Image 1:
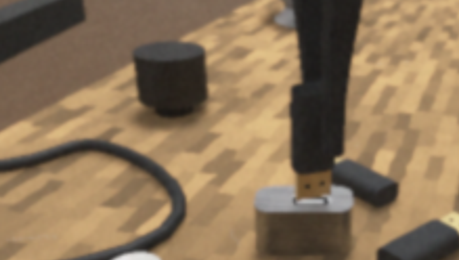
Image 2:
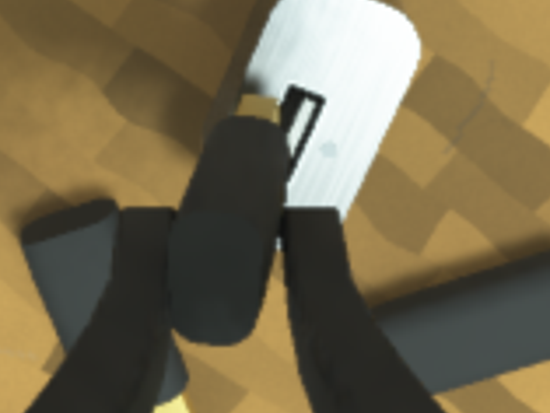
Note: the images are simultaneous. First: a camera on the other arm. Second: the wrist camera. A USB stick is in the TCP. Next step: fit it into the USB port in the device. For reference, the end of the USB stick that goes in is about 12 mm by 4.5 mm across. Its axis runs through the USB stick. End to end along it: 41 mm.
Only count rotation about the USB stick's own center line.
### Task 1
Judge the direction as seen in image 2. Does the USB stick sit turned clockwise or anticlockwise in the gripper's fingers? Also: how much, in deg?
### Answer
clockwise, 3°
